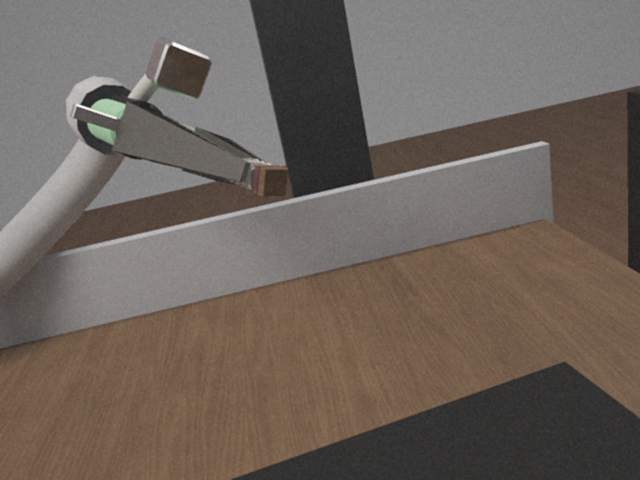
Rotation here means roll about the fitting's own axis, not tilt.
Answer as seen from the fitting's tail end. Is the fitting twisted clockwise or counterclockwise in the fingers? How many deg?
16 deg clockwise
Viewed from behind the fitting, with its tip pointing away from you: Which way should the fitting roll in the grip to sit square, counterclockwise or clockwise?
counterclockwise
